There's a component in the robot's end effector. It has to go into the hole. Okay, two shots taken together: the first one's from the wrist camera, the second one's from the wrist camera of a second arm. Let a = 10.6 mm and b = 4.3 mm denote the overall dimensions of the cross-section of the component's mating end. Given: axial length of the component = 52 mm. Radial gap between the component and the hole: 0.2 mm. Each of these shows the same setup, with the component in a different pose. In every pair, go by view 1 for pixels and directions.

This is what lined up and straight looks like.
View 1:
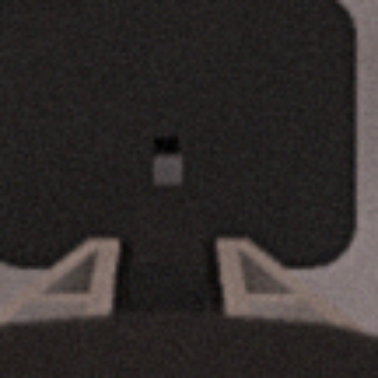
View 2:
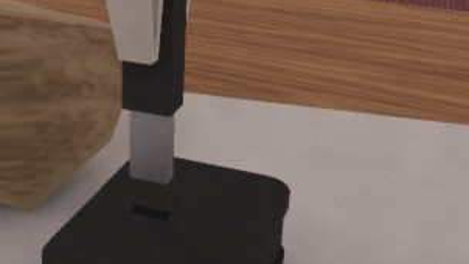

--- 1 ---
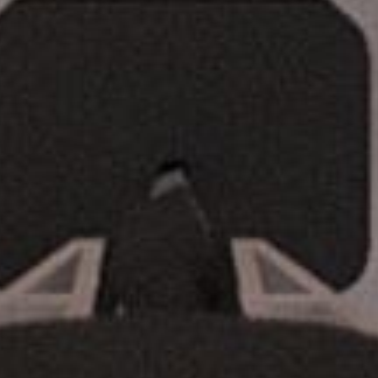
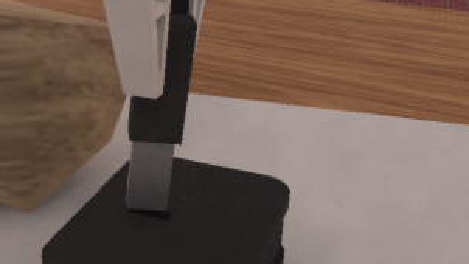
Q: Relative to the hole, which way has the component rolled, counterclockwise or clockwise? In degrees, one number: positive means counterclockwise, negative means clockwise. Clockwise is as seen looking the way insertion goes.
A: 27
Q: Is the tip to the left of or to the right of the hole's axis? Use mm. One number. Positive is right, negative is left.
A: 1.5
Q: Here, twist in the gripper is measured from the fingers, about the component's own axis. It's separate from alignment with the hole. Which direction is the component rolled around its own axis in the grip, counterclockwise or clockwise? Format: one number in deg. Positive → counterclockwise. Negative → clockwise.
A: 27
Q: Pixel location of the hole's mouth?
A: (173, 193)

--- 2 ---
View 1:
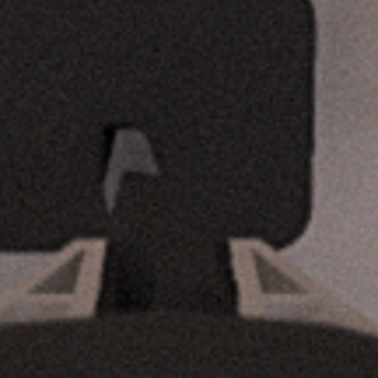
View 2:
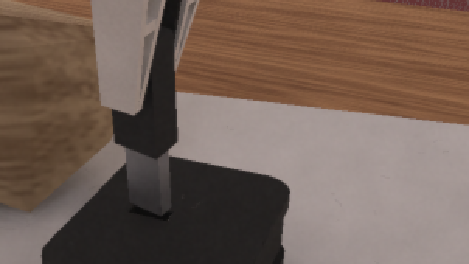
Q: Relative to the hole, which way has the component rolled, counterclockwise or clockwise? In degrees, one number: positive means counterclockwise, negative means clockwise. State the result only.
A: -15
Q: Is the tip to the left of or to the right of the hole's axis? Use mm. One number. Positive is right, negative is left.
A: 1.3
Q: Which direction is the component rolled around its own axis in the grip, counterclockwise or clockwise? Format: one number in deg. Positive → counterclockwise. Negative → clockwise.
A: -15
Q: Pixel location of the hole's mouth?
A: (115, 154)

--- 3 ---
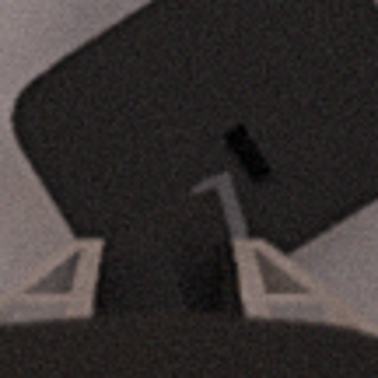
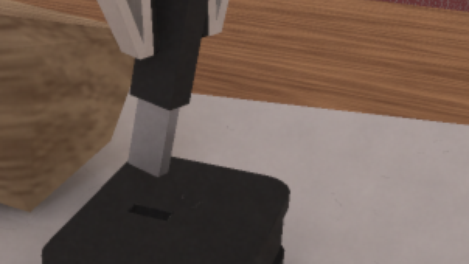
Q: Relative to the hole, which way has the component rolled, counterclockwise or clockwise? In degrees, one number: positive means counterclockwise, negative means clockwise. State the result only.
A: -15
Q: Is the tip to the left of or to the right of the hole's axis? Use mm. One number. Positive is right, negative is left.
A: -3.1
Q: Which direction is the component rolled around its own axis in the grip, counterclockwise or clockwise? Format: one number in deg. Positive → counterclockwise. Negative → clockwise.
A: 18
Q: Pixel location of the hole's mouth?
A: (247, 156)
